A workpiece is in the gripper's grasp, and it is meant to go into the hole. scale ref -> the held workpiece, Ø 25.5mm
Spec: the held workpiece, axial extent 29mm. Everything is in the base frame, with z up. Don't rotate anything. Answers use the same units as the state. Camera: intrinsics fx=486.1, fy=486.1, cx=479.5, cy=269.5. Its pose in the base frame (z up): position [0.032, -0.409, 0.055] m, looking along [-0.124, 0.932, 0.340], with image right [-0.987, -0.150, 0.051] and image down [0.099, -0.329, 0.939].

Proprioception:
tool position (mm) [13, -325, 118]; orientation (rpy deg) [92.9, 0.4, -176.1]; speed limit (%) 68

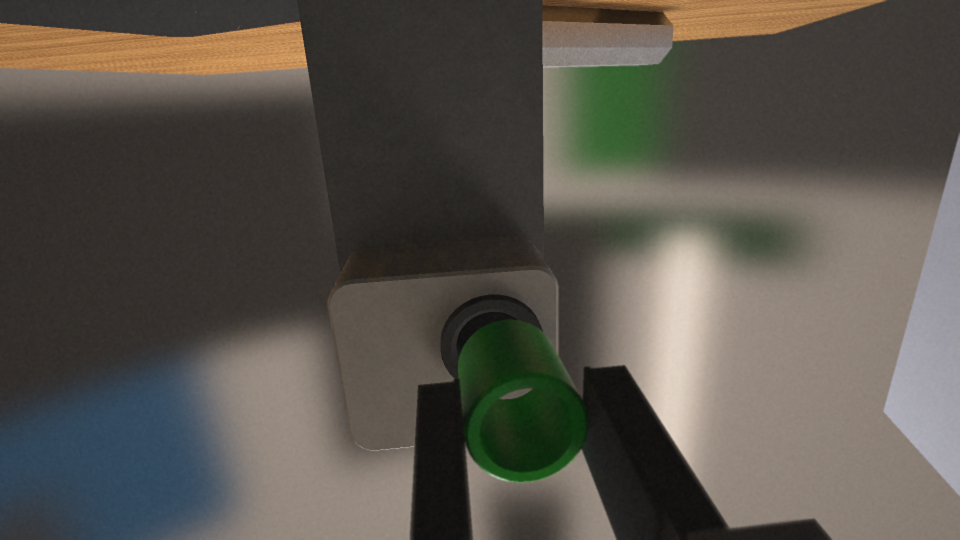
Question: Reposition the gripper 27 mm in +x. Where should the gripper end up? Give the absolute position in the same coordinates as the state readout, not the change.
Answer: [40, -325, 118]
